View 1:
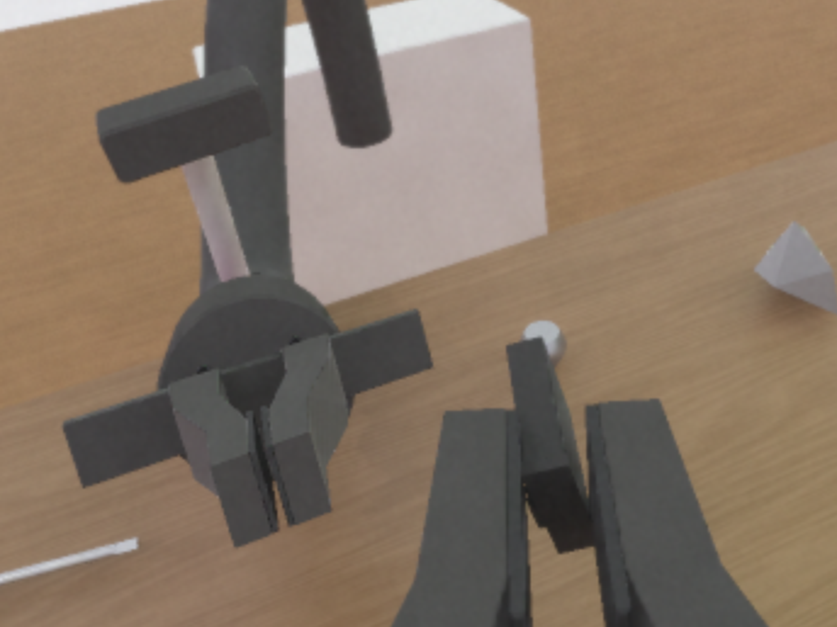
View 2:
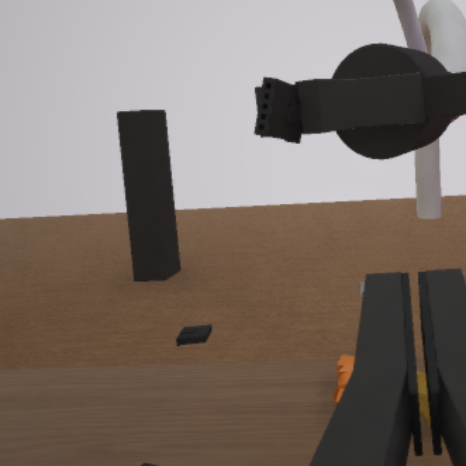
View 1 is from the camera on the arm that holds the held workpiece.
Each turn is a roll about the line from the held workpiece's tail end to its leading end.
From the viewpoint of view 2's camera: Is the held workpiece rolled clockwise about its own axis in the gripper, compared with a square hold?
Yes
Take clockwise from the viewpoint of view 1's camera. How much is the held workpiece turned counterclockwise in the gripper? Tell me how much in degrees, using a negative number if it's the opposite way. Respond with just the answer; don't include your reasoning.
11
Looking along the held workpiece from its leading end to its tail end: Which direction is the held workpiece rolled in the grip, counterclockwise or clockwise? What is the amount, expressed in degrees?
Clockwise, 11 degrees
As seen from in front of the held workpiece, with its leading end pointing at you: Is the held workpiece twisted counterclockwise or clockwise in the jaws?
Clockwise
